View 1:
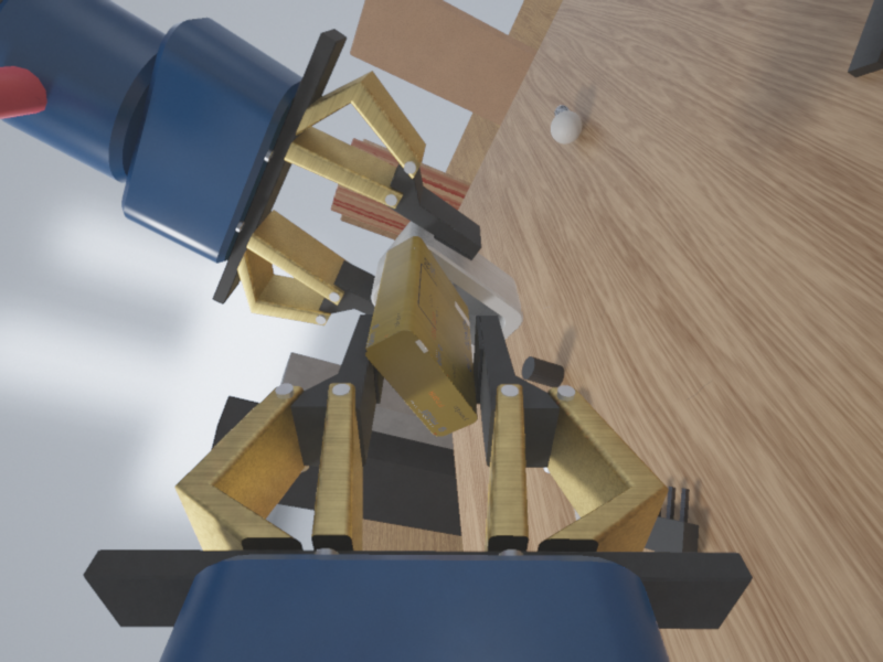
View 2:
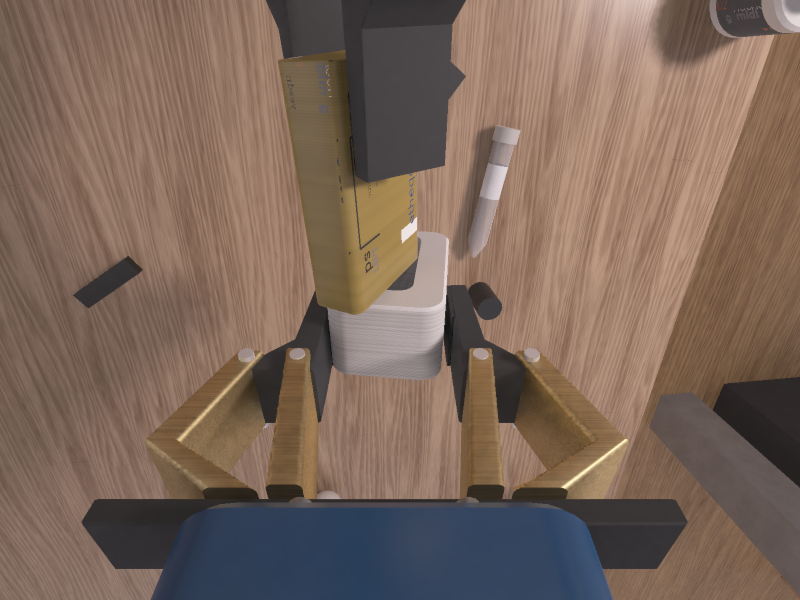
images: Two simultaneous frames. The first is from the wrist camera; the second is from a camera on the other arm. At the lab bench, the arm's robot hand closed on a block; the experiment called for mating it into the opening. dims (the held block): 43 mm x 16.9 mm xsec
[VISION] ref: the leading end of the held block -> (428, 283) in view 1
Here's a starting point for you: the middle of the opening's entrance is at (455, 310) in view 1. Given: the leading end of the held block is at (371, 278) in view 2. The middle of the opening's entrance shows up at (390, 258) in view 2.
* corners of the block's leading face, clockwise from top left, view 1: (383, 253), (418, 232), (470, 311), (438, 328)
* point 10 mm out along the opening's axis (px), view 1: (456, 323)
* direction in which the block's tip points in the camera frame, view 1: [0.00, -0.56, 0.83]
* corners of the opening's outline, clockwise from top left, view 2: (373, 233), (422, 236), (412, 291), (350, 287)
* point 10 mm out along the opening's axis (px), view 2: (390, 234)
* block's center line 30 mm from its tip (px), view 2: (364, 192)
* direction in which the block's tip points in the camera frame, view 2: [0.04, 0.84, 0.54]
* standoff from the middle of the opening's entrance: 1.3 mm
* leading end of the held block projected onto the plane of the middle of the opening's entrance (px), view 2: (371, 281)
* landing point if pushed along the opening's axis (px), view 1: (428, 281)
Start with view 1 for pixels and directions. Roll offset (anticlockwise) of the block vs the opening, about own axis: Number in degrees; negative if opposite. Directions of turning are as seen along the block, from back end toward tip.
-20
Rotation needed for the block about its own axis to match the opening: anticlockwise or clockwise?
anticlockwise
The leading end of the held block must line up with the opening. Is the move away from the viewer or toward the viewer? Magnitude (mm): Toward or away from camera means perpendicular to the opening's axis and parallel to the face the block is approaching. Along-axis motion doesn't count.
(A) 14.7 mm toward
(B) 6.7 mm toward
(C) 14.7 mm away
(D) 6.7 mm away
C
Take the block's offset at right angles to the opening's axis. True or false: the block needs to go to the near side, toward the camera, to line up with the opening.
False
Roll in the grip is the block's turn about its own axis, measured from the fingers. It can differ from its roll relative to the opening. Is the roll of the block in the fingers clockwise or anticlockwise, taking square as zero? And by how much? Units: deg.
anticlockwise, 32°
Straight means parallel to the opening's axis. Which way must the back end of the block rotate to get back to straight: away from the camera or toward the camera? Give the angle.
Away from the camera, 3°
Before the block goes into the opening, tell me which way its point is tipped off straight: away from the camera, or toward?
Away
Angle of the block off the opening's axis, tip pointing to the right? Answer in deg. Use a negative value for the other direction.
0
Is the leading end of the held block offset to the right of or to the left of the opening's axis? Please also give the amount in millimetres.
left, 11.5 mm
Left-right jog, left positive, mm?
-11.5 mm
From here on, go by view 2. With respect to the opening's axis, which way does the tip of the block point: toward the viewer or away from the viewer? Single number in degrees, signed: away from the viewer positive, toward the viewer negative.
2
